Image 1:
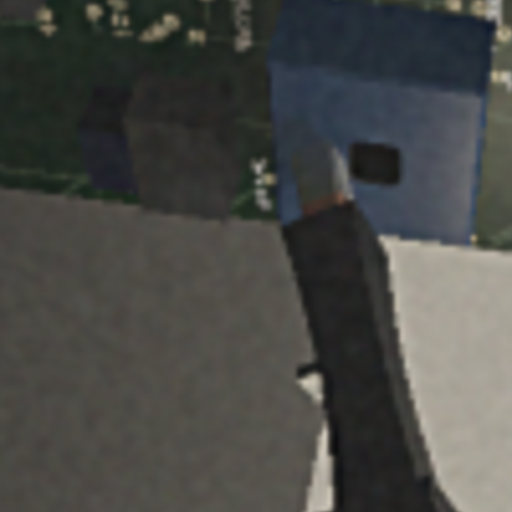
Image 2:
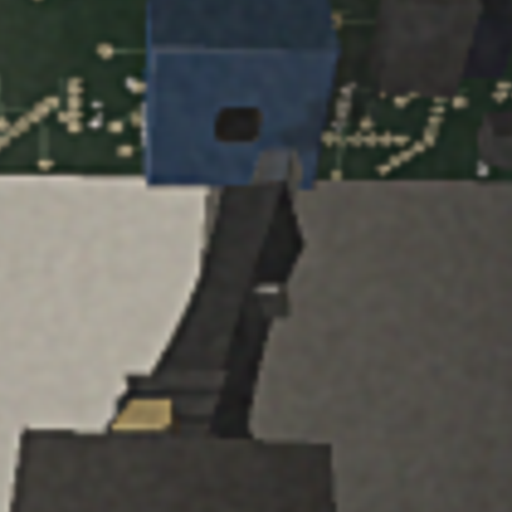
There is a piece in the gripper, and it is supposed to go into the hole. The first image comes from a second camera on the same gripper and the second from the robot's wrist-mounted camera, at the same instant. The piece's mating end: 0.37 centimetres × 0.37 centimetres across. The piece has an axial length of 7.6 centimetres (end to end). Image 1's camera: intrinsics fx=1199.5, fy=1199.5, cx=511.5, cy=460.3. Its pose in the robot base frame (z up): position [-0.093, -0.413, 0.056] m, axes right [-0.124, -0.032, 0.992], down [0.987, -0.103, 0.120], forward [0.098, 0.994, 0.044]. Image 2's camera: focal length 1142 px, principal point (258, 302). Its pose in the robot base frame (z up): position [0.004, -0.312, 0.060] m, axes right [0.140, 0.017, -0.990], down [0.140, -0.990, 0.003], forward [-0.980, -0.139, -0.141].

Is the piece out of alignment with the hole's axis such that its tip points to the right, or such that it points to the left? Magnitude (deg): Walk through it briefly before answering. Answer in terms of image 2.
Tip at (282, 163)
30 mm back along its center line: (206, 385)
If it were straight, that would be at (323, 416)
The difference has a component of 110.6 px to the left
At about 12.66 px/mm, that's 110.6 / 12.66 = 8.7 mm
Its tail end leans asin(8.7 / 30) = 17° that way, so its tip points to the right
So: Right, 17 deg
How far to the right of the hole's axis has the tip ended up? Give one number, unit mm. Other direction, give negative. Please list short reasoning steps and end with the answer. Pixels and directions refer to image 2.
Tip at (282, 163), hole at (238, 125)
Gap along the axis ≈ 2.9 mm
Pushed straight in, it lands at (279, 143)
Its miss has a component of 37.5 px to the right
Scale that way ≈ 10.25 px/mm
Offset = 37.5 / 10.25 = 3.7 mm
So: 3.7
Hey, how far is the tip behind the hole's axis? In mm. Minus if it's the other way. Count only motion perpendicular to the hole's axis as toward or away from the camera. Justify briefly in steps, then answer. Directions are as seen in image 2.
Image 2: tip at (282, 163), hole at (238, 125)
Image 1: tip at (317, 160), hole at (374, 164)
Let g be the gap along the axis, d the offset away from image 2's camera, and s the offset to the right in image 2
s ≈ 3.7 mm
In image 2 it looks 4.2 mm out along the axis: 0.65 g + 0.76 d - 0.02 s = 4.2
In image 1 it looks 0.7 mm out along the axis: 0.67 g - 0.69 d + 0.26 s = 0.7
Solving: g = 2.9 mm, d = 3.2 mm
So: 3.2
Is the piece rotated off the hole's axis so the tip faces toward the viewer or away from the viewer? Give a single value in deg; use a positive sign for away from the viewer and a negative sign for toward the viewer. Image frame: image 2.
8
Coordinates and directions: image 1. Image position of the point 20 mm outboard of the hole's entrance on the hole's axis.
(337, 346)
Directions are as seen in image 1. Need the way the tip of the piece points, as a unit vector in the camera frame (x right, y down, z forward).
[-0.23, -0.85, 0.47]
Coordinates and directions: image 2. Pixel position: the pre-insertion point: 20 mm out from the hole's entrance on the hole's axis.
(258, 278)
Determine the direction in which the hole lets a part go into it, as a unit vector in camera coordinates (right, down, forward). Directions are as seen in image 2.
[-0.10, -0.75, 0.65]
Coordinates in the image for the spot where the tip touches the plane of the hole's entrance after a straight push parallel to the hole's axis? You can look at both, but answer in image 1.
(323, 136)
